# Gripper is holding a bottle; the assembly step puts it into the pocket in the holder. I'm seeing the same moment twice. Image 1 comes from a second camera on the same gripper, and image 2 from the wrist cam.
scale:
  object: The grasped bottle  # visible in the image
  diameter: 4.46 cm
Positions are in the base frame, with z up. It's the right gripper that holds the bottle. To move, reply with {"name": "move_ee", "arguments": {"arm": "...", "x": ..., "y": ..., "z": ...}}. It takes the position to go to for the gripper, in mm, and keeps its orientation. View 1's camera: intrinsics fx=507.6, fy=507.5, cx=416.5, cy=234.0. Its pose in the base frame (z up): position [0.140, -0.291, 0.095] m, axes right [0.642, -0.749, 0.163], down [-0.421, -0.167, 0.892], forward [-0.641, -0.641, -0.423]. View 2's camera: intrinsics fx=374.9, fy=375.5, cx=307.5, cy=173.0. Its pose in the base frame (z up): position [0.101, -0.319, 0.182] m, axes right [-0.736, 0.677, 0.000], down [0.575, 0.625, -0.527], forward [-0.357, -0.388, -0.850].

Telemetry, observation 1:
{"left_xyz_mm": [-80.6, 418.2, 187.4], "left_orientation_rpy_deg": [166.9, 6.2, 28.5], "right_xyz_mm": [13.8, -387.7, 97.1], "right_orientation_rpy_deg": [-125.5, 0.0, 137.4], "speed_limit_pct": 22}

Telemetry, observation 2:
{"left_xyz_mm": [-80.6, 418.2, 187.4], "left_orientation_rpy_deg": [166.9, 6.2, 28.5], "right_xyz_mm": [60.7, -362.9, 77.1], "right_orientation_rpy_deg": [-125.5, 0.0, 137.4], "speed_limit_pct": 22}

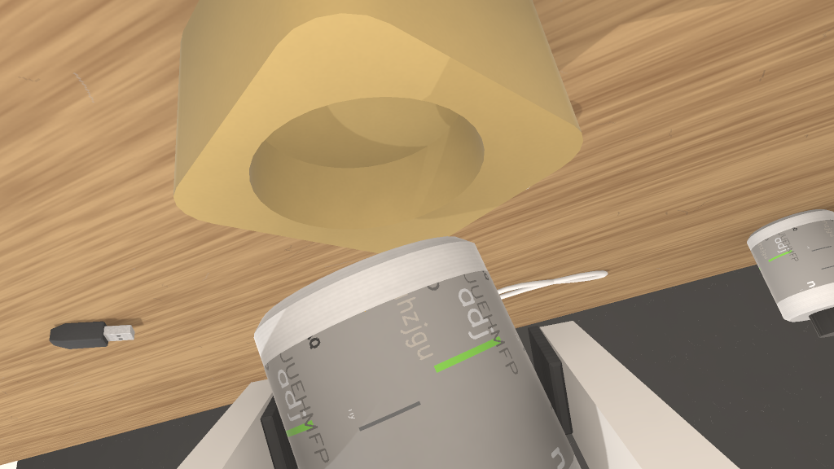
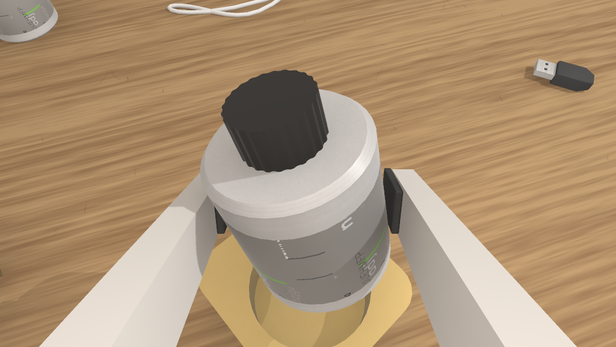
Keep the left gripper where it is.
{"name": "move_ee", "arguments": {"arm": "left", "x": -80.6, "y": 418.2, "z": 187.4}}
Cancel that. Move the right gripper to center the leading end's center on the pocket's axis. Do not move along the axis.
{"name": "move_ee", "arguments": {"arm": "right", "x": 68.1, "y": -361.8, "z": 77.1}}
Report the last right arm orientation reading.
[-125.5, 0.0, 137.4]
